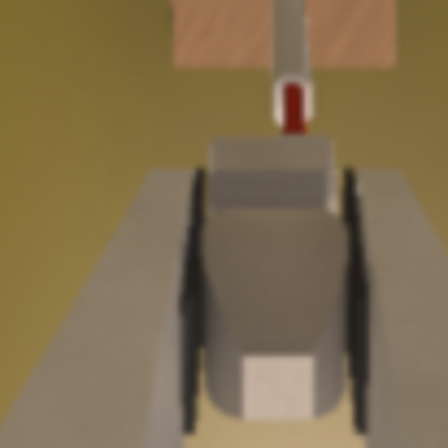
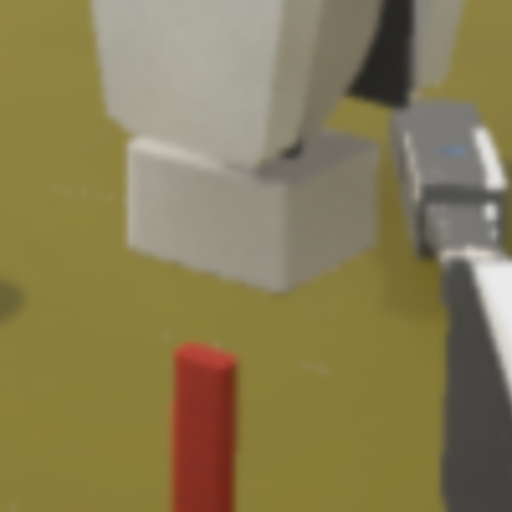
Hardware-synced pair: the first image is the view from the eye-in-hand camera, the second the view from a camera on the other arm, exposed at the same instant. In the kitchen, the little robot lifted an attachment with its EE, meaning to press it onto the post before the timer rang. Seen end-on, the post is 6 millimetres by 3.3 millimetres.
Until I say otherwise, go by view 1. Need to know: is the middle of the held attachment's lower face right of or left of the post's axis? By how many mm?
3.4 mm left
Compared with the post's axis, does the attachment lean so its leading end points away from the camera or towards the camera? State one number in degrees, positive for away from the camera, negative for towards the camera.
0
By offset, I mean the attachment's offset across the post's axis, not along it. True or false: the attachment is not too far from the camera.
True
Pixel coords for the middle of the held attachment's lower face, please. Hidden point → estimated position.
(270, 199)
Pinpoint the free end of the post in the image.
(296, 181)
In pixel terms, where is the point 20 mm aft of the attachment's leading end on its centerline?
(273, 279)
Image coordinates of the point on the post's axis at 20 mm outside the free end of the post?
(300, 253)
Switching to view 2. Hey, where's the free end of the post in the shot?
(206, 354)
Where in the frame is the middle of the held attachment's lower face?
(251, 246)
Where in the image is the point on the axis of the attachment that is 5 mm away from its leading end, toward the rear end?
(252, 195)
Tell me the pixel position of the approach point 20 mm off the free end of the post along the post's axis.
(211, 148)
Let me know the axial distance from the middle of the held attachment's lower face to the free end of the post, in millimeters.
10.1
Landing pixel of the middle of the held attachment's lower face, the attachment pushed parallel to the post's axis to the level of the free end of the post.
(248, 349)
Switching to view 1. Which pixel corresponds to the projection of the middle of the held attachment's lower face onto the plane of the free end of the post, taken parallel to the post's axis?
(270, 166)
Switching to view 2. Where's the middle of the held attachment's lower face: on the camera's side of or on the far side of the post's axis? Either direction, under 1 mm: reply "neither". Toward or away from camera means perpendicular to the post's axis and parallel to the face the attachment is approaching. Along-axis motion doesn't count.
far side
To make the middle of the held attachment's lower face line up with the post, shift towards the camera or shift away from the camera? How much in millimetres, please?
1.6 mm towards
